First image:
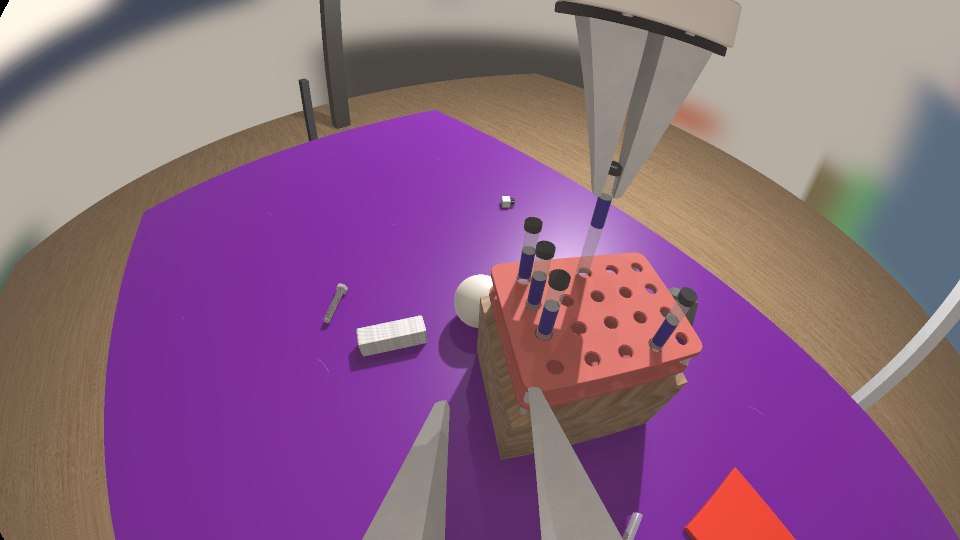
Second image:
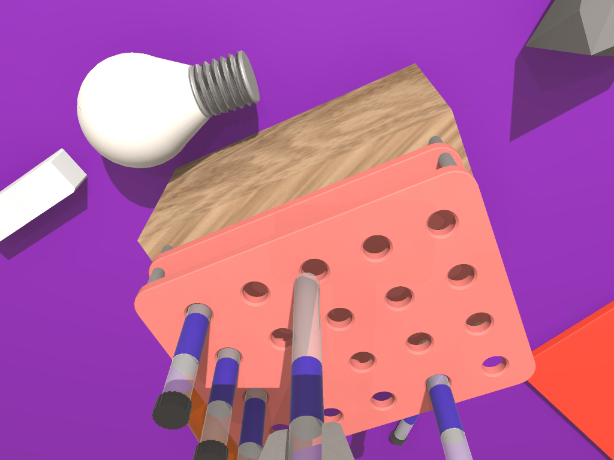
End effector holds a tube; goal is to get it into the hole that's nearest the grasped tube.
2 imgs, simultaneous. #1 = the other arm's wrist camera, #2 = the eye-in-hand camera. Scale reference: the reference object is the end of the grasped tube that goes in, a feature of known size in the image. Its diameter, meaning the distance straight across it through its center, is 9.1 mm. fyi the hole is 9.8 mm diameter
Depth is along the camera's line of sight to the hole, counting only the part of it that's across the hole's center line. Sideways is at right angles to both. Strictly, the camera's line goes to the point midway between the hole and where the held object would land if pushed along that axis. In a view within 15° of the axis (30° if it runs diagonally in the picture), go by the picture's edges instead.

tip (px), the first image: [582, 272]
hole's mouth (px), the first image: [585, 272]
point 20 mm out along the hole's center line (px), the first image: [591, 252]
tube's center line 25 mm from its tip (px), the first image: [590, 246]
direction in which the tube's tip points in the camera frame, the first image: [-0.06, 0.72, 0.69]
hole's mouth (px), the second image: [314, 272]
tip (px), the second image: [306, 281]
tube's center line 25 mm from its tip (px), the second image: [306, 326]
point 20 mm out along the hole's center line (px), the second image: [315, 305]
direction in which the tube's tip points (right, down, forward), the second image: [0.00, -0.49, 0.87]
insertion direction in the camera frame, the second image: [0.00, -0.49, 0.87]
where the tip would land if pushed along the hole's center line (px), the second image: [306, 278]
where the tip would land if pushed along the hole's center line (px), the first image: [581, 274]

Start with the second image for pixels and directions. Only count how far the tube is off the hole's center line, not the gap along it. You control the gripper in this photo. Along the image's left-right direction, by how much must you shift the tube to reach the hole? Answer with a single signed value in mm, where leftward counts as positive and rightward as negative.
-3 mm

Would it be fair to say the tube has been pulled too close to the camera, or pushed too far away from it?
pushed

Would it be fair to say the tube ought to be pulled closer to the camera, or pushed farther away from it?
pulled
